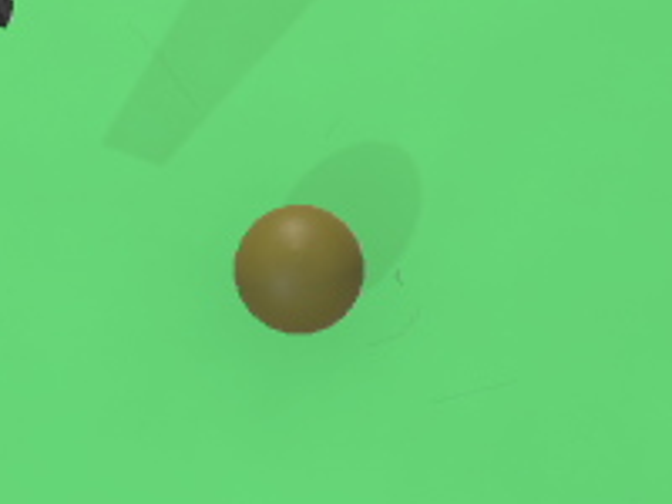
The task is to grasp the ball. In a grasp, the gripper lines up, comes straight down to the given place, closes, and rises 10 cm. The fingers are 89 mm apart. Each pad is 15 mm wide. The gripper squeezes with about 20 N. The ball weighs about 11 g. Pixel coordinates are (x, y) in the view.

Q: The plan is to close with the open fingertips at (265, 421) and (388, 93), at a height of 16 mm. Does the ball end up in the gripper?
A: Yes
